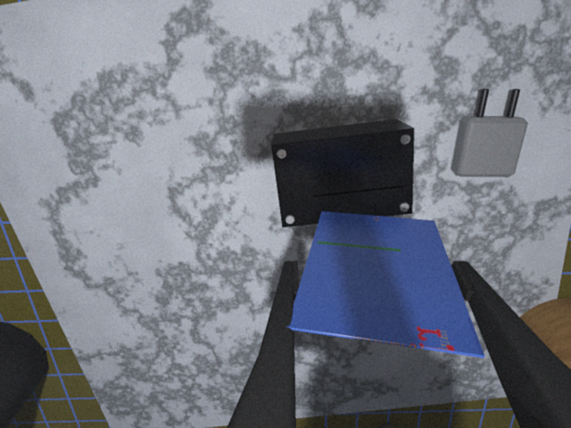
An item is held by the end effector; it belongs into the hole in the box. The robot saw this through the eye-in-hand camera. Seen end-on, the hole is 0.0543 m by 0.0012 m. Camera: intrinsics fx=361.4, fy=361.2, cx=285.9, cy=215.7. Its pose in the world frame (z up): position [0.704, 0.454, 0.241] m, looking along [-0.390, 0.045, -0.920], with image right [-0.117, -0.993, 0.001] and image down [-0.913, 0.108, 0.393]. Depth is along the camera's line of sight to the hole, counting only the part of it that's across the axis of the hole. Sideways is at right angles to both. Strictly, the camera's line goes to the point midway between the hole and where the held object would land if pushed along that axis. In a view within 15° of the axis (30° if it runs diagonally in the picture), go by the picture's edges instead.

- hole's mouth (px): [357, 191]
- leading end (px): [376, 216]
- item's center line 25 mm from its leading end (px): [377, 240]
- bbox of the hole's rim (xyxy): [314, 185, 401, 197]
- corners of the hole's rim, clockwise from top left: [314, 195], [401, 185], [401, 187], [314, 197]
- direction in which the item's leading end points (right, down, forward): [0.21, -0.41, 0.89]
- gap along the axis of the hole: 41.9 mm
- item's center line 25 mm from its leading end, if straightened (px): [389, 239]
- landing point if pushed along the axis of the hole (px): [360, 188]
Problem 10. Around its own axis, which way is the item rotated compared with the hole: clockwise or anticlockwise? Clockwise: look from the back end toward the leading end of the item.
clockwise
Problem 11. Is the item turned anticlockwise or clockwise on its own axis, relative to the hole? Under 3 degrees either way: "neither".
clockwise
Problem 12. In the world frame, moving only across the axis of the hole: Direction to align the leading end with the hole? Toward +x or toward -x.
-x
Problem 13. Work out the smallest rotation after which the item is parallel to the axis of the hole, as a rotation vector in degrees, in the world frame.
[12, 0, 0]
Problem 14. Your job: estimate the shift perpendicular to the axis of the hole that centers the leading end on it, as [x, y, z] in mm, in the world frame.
[-1.3, 1.6, 0.0]
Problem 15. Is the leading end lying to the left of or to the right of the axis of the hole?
right
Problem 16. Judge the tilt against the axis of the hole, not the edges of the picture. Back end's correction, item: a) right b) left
a
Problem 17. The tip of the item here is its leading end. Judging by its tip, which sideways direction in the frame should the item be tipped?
Left
